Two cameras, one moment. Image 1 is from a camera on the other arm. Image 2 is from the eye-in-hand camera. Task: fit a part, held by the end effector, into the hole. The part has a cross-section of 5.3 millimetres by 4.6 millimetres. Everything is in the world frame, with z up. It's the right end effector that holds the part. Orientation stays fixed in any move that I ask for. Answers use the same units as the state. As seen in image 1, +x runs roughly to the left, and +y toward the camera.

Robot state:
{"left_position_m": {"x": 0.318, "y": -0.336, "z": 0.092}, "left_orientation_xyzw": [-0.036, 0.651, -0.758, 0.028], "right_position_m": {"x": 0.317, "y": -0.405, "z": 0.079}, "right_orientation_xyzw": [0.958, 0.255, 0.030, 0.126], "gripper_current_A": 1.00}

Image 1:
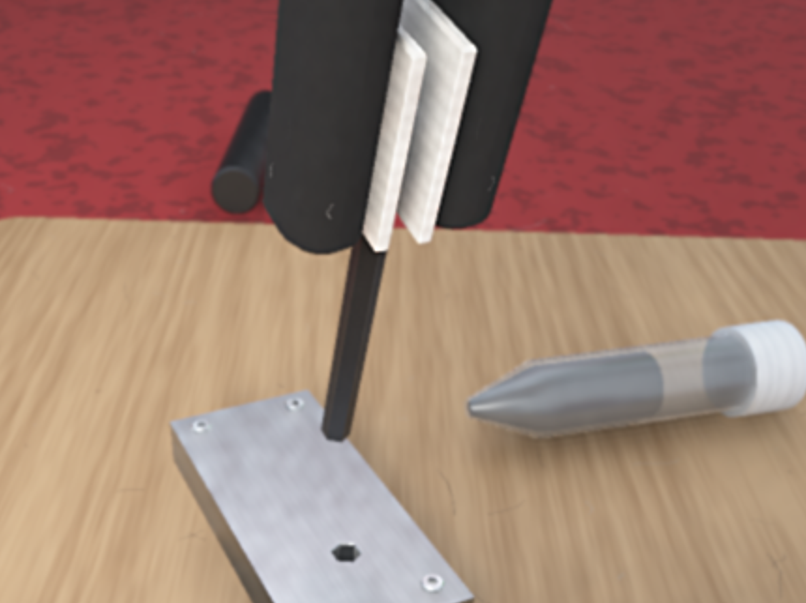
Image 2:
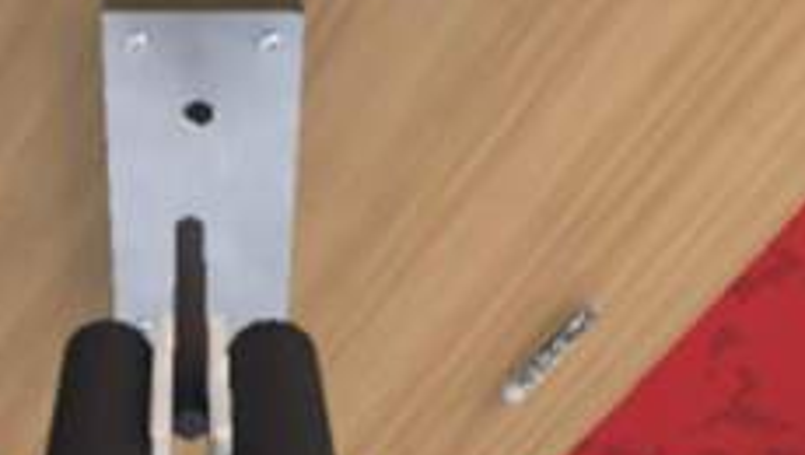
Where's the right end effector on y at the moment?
-0.405 m
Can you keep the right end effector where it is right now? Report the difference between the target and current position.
{"x": 0.000, "y": 0.000, "z": 0.000}
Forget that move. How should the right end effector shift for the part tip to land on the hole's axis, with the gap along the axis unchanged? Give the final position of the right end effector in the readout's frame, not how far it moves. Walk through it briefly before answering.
Now at {"x": 0.317, "y": -0.405, "z": 0.079}
Move by {"x": -0.003, "y": 0.008, "z": 0.000}
x: 0.317 - 0.003 = 0.314
y: -0.405 + 0.008 = -0.397
z: 0.079 + 0.000 = 0.079
Answer: {"x": 0.314, "y": -0.397, "z": 0.079}
